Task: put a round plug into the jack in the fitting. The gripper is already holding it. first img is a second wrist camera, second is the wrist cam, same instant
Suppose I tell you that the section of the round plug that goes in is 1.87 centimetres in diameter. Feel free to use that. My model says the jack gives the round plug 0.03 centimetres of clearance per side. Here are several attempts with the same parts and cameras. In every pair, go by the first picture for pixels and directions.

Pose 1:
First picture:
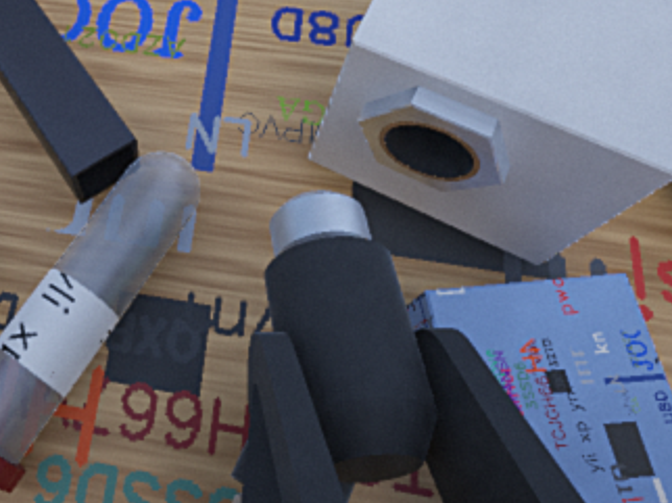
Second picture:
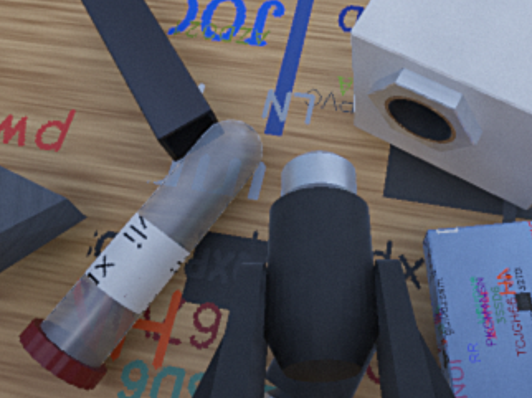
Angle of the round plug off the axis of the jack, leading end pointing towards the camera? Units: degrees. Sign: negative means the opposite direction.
-14.2

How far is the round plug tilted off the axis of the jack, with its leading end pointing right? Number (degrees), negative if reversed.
-31.9

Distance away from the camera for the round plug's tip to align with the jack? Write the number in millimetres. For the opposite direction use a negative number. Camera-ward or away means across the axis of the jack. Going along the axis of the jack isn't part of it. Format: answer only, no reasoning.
+6
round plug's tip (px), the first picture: [313, 209]

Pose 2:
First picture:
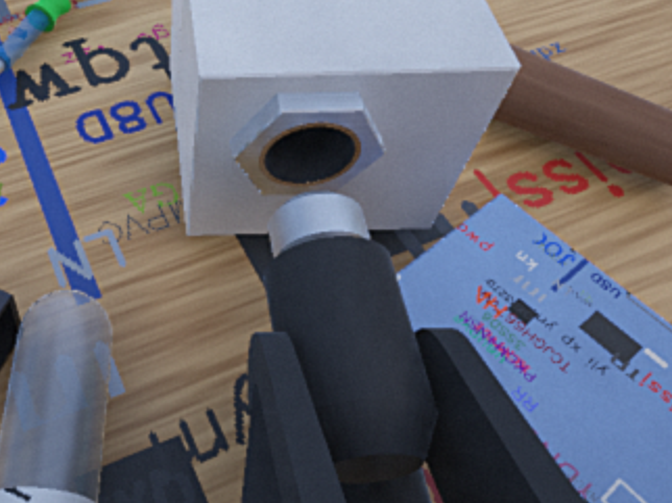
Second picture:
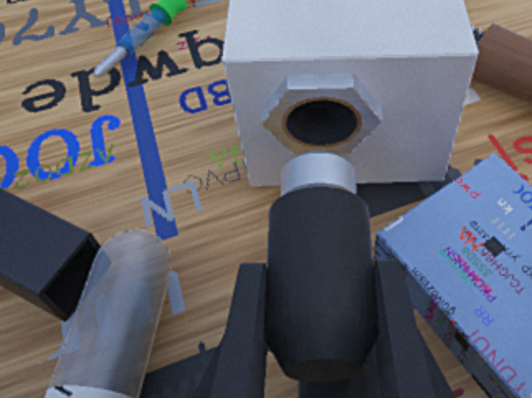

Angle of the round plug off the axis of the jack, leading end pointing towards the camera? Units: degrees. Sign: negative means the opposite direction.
-0.1

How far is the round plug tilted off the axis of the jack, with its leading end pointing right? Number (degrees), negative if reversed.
-0.2

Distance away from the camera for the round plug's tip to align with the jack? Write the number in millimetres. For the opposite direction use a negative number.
-2
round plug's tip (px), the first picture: [312, 209]

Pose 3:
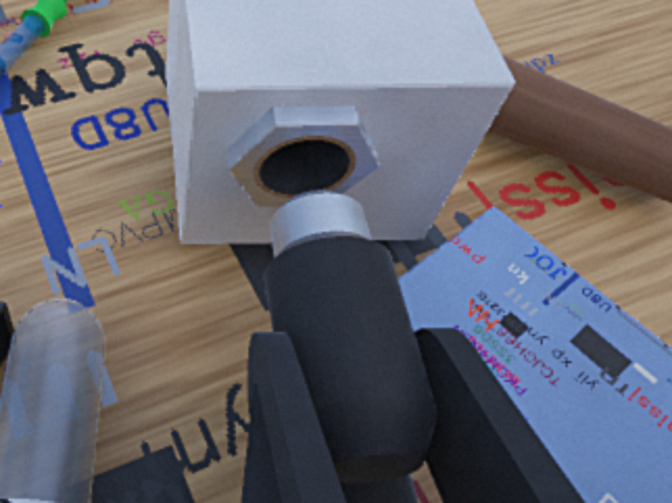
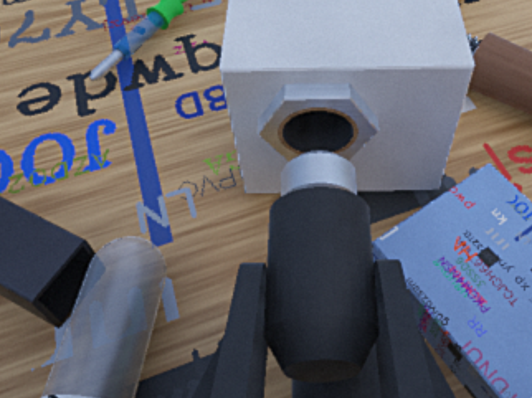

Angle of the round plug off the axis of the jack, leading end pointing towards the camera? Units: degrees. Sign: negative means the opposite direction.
0.0

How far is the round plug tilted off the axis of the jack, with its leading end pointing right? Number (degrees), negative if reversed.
0.0

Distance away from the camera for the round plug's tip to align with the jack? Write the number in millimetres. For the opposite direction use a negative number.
0
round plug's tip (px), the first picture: [313, 209]
